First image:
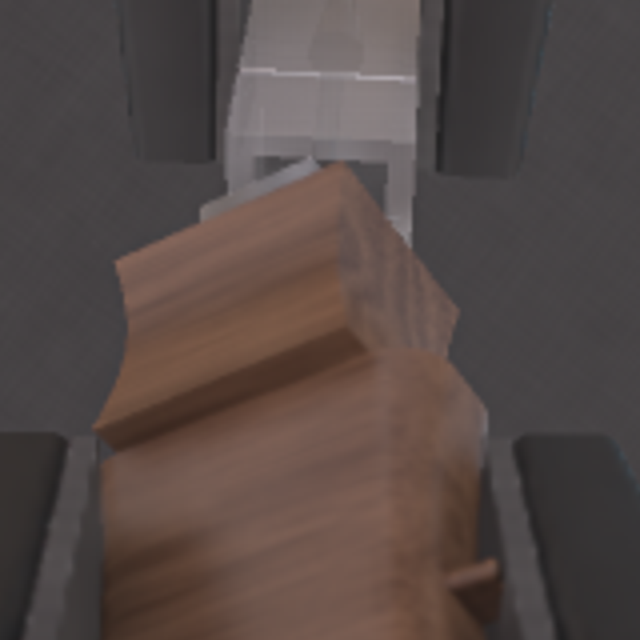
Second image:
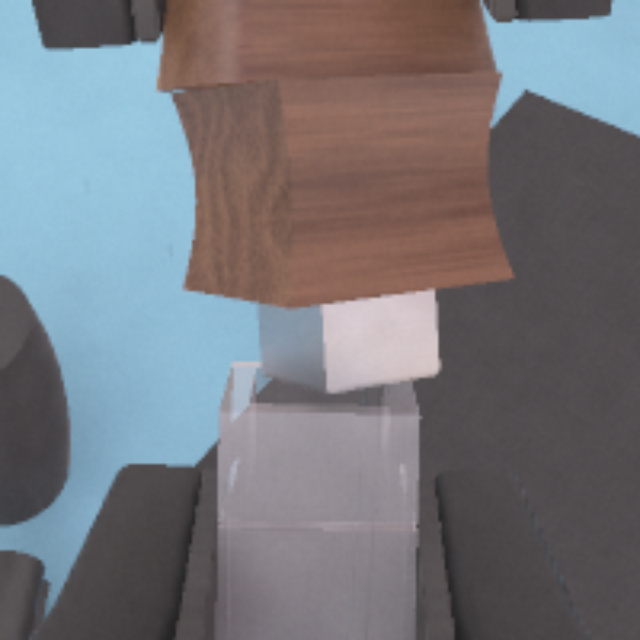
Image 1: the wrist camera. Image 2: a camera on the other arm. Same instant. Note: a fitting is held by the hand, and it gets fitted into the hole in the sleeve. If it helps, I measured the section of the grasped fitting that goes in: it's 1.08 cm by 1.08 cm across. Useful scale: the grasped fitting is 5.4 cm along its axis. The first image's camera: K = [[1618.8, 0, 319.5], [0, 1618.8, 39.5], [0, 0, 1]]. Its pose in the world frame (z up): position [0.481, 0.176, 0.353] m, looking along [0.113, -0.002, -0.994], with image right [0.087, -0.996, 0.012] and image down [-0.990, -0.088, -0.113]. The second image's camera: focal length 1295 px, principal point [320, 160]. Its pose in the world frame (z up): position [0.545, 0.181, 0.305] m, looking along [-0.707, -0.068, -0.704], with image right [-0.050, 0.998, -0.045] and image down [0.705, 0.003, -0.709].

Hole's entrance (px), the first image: [319, 211]
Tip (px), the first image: [289, 219]
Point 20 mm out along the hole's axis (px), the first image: [301, 382]
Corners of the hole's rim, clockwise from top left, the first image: [253, 155], [387, 162], [383, 265], [254, 259]
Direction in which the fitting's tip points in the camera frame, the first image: [-0.01, -0.60, 0.80]
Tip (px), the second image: [349, 376]
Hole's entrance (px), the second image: [319, 385]
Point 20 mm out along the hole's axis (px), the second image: [324, 146]
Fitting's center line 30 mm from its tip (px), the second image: [328, 17]
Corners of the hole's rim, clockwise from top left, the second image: [256, 367], [383, 370], [390, 406], [249, 403]
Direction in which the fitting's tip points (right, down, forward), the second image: [0.06, 1.00, 0.02]
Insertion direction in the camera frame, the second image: [-0.02, 1.00, 0.09]
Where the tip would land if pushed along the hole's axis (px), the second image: [349, 385]
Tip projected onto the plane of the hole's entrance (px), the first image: [290, 214]
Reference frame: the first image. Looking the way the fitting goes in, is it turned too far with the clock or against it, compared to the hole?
Against it
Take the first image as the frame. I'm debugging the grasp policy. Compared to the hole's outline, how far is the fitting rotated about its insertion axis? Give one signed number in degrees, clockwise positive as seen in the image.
-31°
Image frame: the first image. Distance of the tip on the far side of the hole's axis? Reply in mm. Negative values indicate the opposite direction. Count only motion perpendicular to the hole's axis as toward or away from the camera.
0.6
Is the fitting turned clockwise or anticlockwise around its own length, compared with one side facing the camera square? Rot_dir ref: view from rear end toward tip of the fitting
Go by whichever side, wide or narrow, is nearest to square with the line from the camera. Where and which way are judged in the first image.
Anticlockwise
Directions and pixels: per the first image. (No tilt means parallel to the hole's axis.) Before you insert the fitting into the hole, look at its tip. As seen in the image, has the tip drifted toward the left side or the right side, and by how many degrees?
The left side, 5 degrees
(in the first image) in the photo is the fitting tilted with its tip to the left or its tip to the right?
left
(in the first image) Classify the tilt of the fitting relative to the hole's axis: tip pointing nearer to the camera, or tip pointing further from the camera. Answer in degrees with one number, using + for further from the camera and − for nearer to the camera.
-4
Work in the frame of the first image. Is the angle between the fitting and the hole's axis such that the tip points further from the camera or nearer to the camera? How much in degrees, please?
Nearer, 4°
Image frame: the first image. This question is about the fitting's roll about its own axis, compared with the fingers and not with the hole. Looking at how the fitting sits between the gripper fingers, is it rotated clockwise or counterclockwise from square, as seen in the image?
Counterclockwise
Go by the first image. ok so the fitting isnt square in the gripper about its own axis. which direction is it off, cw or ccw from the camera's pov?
ccw
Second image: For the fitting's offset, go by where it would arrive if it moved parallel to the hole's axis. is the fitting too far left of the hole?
no
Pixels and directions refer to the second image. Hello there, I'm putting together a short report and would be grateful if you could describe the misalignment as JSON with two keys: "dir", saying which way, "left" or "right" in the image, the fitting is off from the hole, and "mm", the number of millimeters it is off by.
{"dir": "right", "mm": 2.4}
